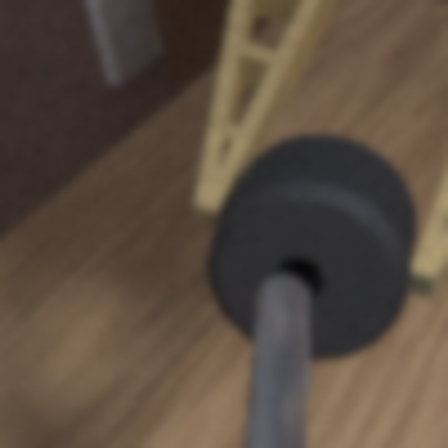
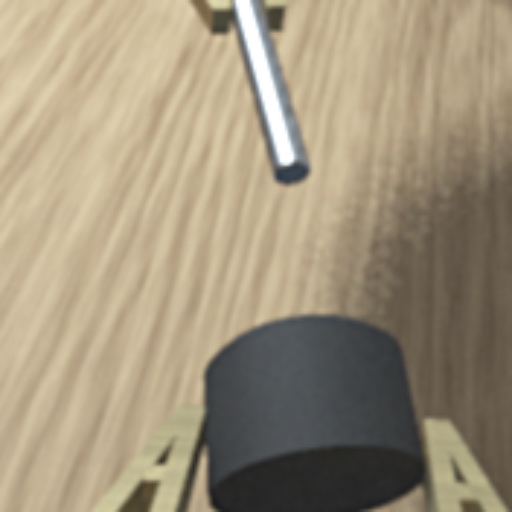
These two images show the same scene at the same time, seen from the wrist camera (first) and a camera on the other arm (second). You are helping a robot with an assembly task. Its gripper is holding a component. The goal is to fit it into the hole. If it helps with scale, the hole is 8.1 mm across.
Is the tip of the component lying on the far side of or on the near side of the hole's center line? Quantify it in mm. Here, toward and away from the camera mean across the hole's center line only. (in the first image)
Near side, 13 mm
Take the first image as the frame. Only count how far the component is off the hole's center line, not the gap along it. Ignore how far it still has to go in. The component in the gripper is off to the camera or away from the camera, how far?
To the camera, 13 mm.
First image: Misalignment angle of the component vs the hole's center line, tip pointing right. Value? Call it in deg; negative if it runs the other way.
-6
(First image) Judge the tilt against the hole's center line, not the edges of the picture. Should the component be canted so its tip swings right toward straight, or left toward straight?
Right
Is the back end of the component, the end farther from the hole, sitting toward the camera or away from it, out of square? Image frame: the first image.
Toward the camera
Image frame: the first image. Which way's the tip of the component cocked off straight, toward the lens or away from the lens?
Away
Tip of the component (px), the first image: [284, 297]
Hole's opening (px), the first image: [298, 279]
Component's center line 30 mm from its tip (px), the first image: [275, 428]
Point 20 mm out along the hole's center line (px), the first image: [278, 348]
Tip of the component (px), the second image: [292, 174]
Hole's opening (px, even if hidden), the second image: [310, 358]
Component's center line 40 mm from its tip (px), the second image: [248, 17]
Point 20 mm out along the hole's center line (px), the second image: [297, 258]
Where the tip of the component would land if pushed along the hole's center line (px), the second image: [311, 316]
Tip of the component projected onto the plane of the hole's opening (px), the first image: [313, 204]
